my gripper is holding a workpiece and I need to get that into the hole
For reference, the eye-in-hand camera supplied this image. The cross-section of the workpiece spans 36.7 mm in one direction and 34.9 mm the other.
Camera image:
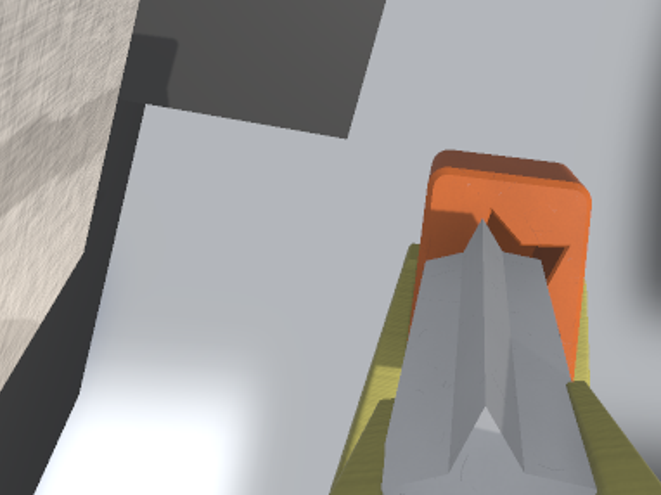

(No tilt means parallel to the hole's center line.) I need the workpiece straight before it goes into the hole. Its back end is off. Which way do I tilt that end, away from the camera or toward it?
Toward the camera.
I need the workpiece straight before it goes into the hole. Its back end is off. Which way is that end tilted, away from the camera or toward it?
Away from the camera.
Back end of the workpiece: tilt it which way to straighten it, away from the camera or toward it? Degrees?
Toward the camera, 2°
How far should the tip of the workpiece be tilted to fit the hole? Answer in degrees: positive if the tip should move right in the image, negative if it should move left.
-2°
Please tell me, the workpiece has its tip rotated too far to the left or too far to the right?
Too far to the right.
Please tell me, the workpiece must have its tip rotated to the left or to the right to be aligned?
To the left.
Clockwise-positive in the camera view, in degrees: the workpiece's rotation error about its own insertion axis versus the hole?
10°
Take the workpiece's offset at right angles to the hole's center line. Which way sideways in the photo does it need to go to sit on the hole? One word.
right
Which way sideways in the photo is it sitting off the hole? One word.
left
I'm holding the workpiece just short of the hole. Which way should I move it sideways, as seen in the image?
Right.
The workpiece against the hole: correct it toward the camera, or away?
away
